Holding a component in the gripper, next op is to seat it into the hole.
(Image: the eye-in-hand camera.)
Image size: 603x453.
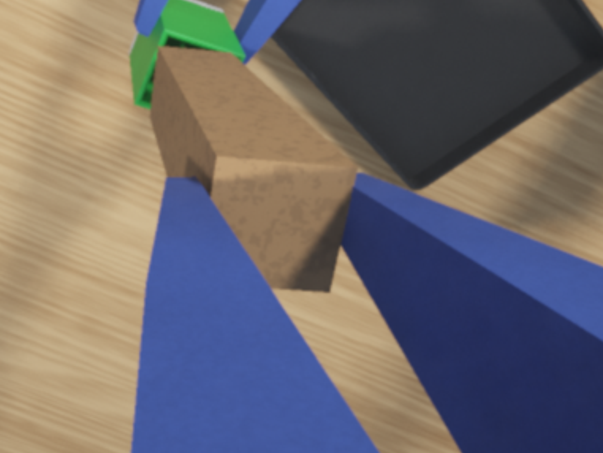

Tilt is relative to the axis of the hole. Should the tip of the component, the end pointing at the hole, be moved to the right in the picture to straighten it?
Yes

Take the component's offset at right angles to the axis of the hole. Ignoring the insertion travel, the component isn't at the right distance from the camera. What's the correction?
Move it farther from the camera.

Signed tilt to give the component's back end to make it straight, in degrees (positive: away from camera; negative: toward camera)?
+11°

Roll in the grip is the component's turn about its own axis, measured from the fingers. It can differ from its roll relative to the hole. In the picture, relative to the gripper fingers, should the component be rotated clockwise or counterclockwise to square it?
It should be rotated counterclockwise.

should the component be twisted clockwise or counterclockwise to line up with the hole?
clockwise

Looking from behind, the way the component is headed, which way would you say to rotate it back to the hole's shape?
Clockwise.

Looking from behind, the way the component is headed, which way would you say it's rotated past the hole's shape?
Counterclockwise.
